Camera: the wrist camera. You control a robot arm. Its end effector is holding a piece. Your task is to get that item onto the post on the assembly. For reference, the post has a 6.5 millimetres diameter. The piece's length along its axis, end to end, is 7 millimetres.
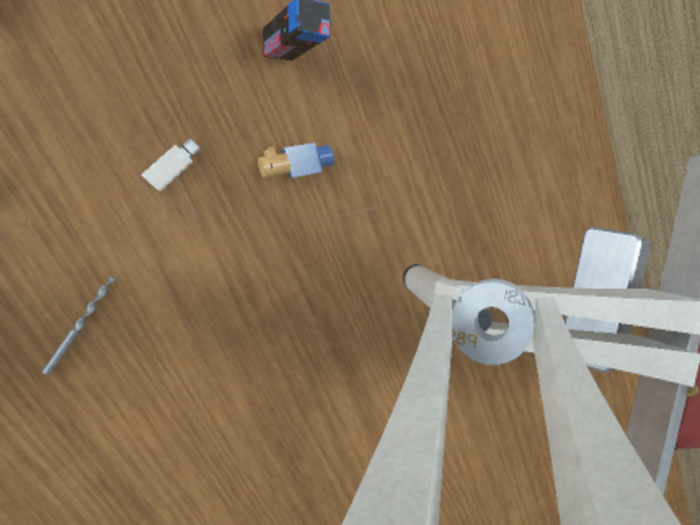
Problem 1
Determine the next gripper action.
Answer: Swing the piece's back end 21° right, pivoting on its leading end. Shift the piece 2.5 mm left and 0.9 mm down in the image. Then push it straight on.
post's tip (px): (480, 320)
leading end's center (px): (494, 318)
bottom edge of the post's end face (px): (480, 330)
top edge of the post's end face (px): (480, 310)
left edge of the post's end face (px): (470, 320)
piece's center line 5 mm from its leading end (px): (492, 322)
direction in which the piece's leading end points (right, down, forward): [0.12, -0.18, 0.98]
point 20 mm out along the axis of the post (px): (504, 336)
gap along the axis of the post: 3.4 mm
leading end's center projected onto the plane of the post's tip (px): (490, 316)
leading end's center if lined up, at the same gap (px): (484, 322)
